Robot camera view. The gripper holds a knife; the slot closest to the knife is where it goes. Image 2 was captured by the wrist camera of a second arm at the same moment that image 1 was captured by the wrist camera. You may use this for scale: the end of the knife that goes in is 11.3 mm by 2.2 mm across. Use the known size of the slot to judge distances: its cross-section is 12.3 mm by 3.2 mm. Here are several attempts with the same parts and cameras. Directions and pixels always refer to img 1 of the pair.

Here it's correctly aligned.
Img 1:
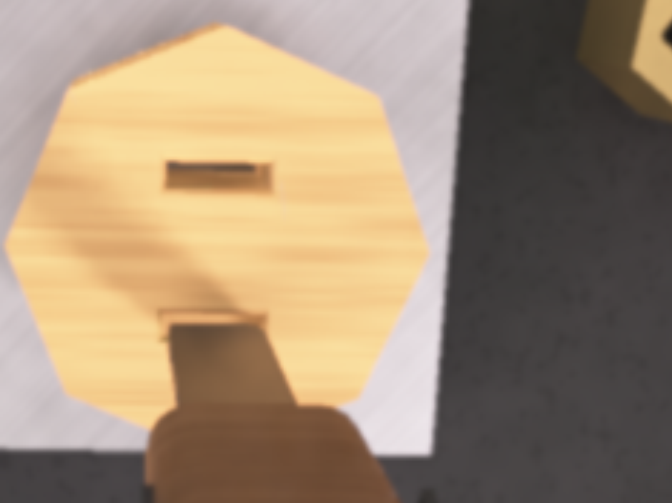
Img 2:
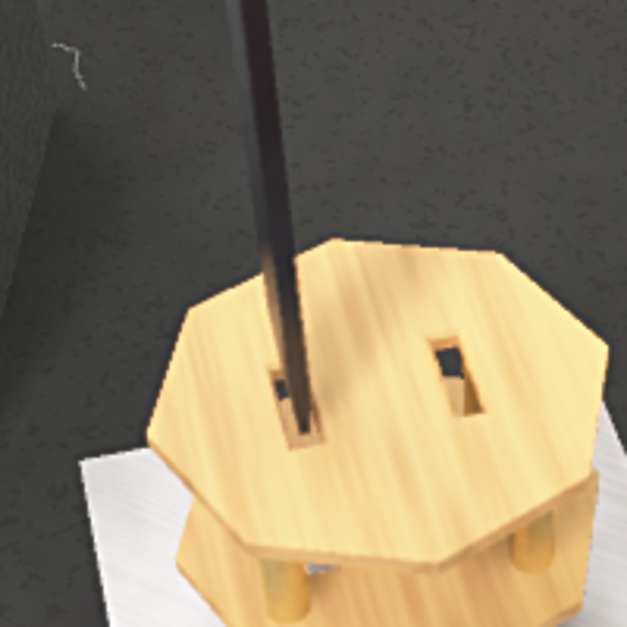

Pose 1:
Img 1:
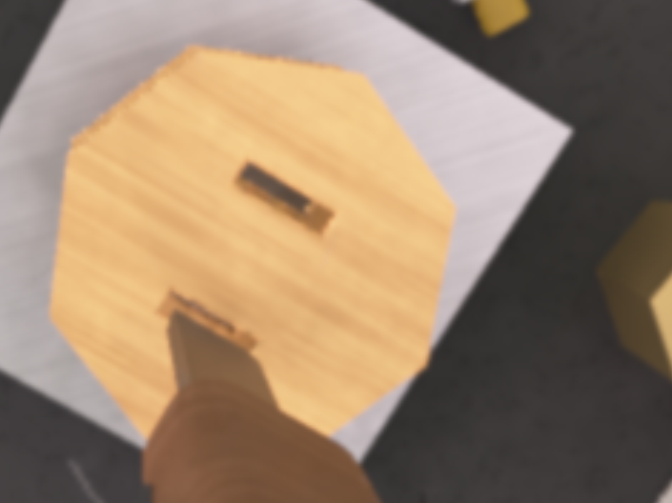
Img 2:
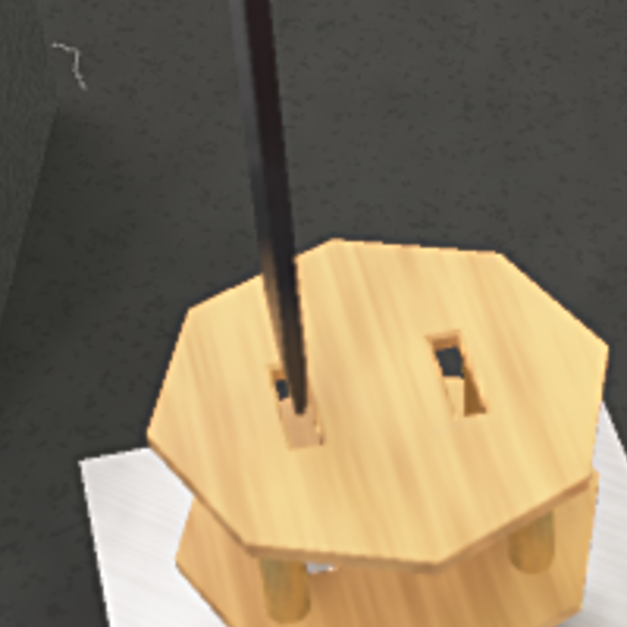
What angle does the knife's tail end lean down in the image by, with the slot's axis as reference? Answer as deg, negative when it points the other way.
-0.5
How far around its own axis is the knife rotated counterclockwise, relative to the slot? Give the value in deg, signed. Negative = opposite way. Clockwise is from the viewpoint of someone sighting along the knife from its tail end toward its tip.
0.0
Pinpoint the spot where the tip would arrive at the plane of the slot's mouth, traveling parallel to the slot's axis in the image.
(207, 328)

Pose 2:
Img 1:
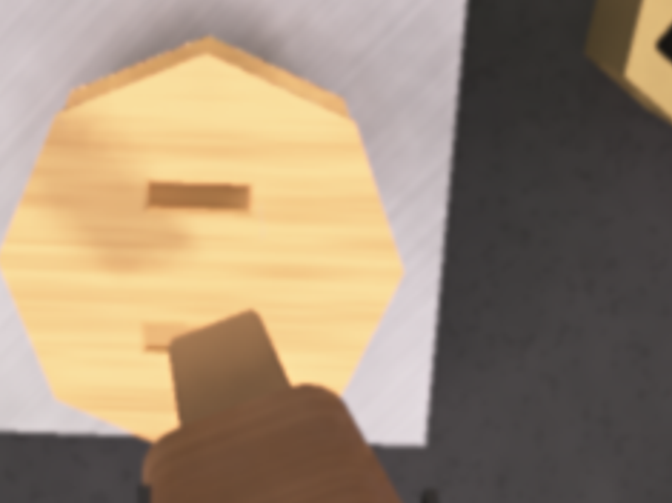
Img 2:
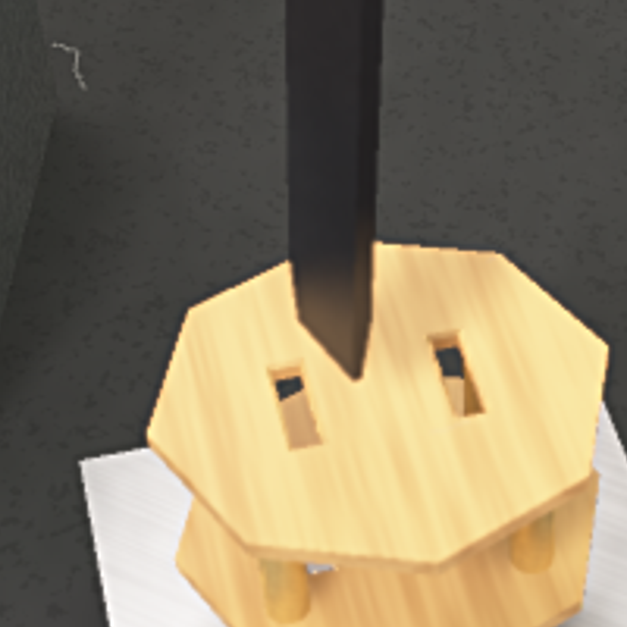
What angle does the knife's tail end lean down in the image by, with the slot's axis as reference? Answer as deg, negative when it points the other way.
-4.0
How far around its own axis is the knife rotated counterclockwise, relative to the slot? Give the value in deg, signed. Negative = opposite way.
21.9
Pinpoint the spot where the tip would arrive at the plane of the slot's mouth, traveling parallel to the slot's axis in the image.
(213, 309)

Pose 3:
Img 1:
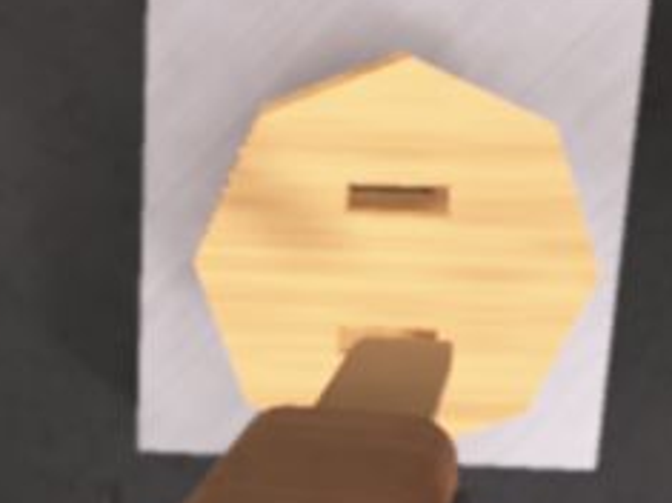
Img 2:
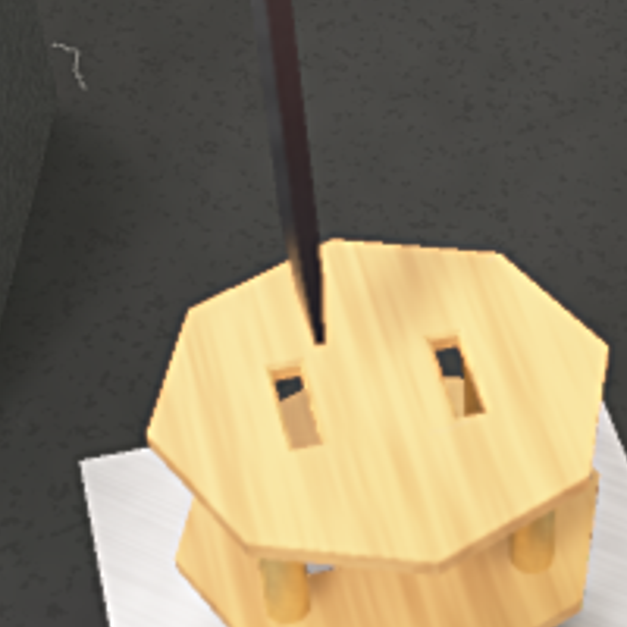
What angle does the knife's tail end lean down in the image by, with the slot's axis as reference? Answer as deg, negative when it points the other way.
-0.6
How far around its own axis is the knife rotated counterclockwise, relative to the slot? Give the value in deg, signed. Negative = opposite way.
0.0
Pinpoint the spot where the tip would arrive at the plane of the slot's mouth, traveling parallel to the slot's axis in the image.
(401, 323)
